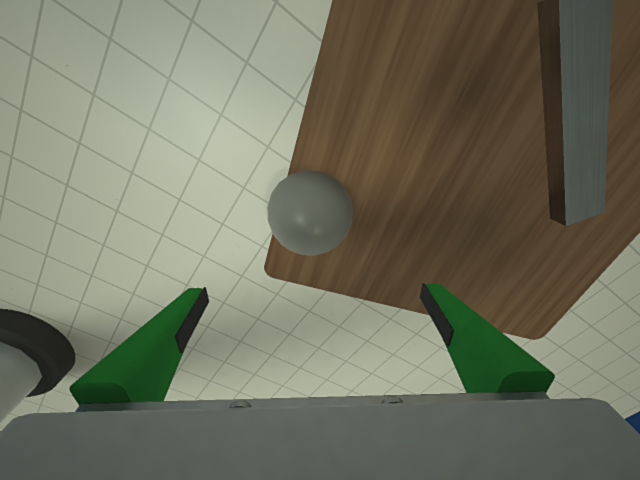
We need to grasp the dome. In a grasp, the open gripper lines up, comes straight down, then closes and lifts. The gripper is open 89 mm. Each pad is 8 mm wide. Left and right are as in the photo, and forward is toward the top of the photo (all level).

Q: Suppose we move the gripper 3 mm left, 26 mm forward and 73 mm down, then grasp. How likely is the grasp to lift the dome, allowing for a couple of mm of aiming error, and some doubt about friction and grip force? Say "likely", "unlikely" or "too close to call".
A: unlikely

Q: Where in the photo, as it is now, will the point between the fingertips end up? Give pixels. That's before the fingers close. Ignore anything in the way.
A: (309, 184)

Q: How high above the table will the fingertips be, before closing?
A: 20 mm

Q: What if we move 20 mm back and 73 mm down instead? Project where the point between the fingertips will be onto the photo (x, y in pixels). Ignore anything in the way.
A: (314, 250)

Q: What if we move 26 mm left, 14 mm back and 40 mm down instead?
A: (269, 269)
